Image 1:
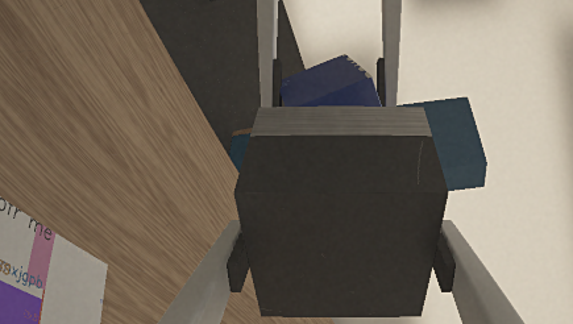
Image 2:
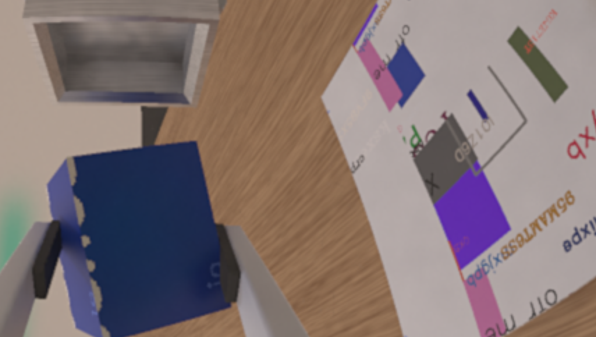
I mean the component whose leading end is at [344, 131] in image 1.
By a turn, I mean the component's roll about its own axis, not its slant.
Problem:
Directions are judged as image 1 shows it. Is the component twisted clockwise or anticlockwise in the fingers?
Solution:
Anticlockwise
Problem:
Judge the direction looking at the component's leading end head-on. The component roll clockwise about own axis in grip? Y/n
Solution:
No
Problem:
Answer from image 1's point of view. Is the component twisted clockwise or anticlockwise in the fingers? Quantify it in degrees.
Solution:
19 degrees anticlockwise
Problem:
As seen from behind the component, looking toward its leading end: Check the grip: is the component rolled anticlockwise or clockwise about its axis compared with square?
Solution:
Clockwise
